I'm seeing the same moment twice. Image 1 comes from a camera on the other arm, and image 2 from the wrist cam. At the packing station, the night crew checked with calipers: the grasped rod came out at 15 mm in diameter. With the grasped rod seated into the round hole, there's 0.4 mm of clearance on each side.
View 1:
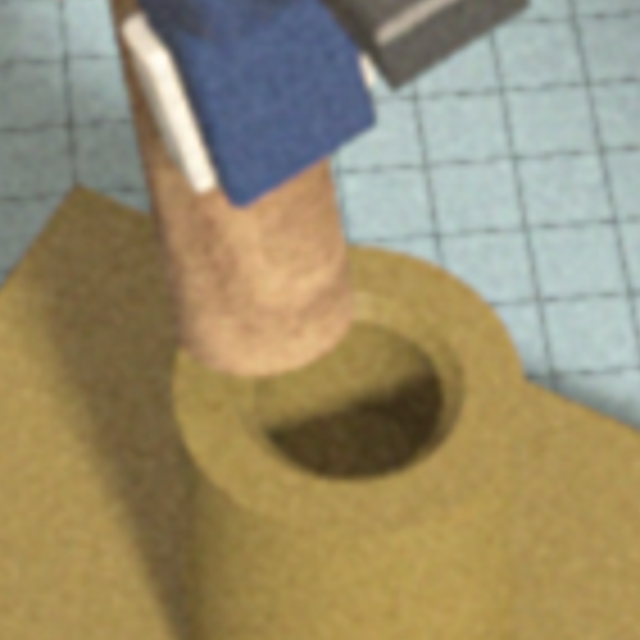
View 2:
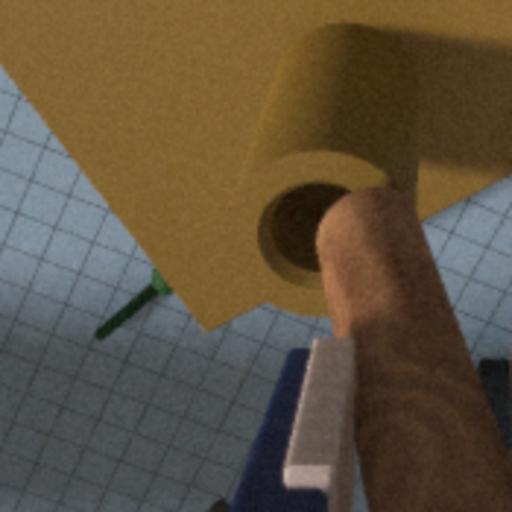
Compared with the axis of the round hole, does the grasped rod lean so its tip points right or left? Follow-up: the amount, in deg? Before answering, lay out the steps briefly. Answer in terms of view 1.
Tip at (265, 313)
10 mm back along its center line: (246, 218)
If it were straight, that would be at (262, 239)
The difference has a component of 15.8 px left
At about 12.4 px/mm, that's 15.8 / 12.4 = 1.3 mm
Its tail end leans asin(1.3 / 10) = 7° that way, so its tip points right
Final answer: 7° right

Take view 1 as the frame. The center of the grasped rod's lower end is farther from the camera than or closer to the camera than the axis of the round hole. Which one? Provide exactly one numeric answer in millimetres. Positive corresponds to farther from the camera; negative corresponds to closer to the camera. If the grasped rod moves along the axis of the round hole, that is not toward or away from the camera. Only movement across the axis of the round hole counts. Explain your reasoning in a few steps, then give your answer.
View 1: tip at (265, 313), round hole at (348, 385)
View 2: tip at (368, 232), round hole at (320, 236)
Let g be the gap along the axis, d the offset away from view 1's camera, and s the offset to the right in view 1
s ≈ -6.7 mm
In view 1 it looks 5.7 mm out along the axis: 0.58 g + 0.82 d + 0.02 s = 5.7
In view 2 it looks 6.7 mm across the axis (right is positive): 0.94 d - 0.34 s = 6.7
Solving: g = 3.4 mm, d = 4.7 mm
Final answer: 4.7

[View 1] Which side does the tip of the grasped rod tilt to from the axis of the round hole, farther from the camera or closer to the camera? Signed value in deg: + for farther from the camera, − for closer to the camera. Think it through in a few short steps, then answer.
If it were straight, the grasped rod would be seen about 36° from end-on
It's seen about 51° from end-on
Its tail end leans 51 - 36 = 15° farther from the camera, so its tip points closer to the camera
Final answer: -15

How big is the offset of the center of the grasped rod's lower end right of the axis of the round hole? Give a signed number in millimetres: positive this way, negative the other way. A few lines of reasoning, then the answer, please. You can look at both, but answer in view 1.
Tip at (265, 313), round hole at (348, 385)
Gap along the axis ≈ 3.5 mm
Pushed straight in, it lands at (265, 339)
Its miss has a component of 81.7 px left
Scale that way ≈ 12.13 px/mm
Offset = 81.7 / 12.13 = 6.7 mm
Final answer: -6.7
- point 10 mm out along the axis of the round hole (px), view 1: (348, 311)
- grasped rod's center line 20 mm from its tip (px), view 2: (401, 348)
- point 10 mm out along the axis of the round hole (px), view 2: (311, 289)
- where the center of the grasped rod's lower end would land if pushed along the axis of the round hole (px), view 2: (369, 215)
